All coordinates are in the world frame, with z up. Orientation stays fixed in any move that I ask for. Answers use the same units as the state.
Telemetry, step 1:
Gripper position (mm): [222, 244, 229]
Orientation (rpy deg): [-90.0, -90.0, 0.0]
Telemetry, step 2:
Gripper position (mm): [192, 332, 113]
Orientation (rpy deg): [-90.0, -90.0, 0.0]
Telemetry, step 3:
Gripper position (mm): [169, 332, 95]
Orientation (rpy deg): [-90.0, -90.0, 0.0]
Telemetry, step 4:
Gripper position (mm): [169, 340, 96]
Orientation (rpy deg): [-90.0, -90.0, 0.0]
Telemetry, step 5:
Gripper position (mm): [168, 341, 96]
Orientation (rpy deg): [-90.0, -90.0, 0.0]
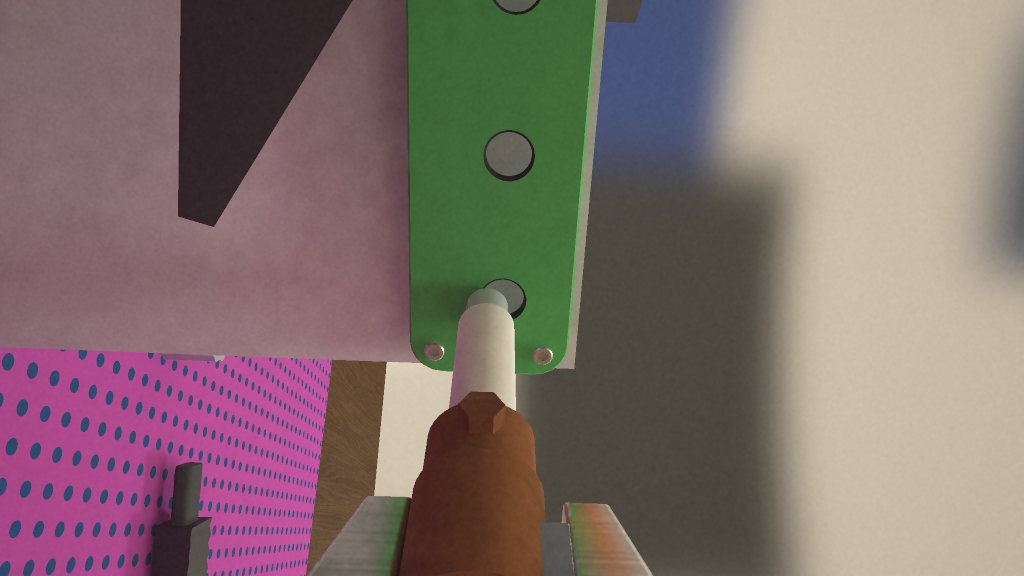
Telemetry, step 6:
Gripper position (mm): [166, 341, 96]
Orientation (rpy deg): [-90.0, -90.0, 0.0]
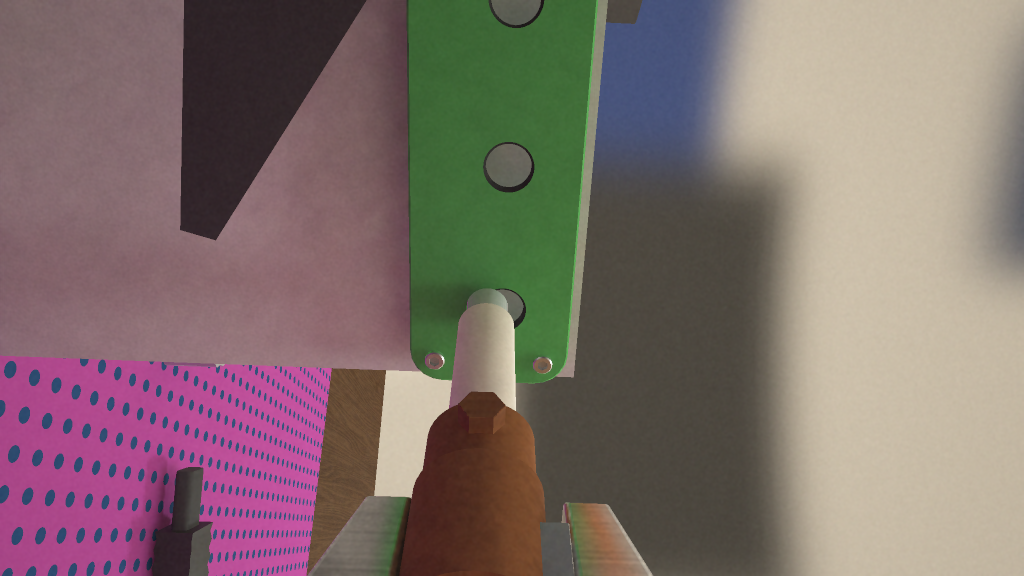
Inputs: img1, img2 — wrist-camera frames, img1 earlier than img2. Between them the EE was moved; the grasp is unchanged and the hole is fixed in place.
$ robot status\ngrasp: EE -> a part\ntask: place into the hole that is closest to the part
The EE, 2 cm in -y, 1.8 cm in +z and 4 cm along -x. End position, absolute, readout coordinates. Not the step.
[126, 321, 114]

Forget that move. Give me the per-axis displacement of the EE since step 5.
[-2, 0, 0]
